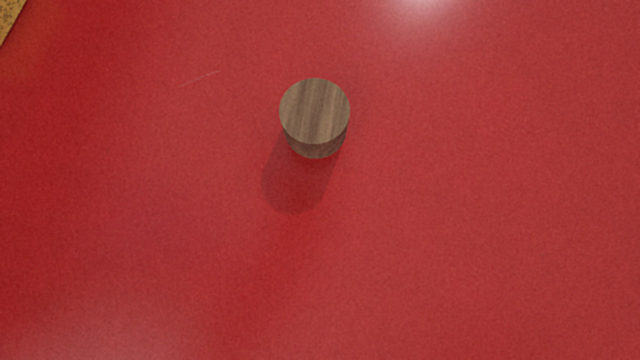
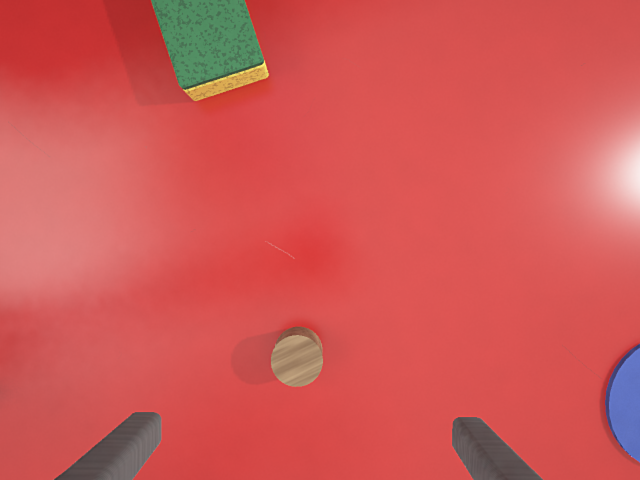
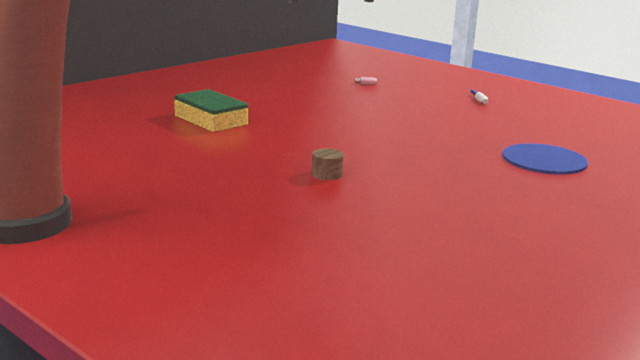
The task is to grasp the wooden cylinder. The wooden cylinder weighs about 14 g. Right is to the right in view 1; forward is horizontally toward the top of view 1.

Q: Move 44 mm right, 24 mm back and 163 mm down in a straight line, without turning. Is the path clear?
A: Yes
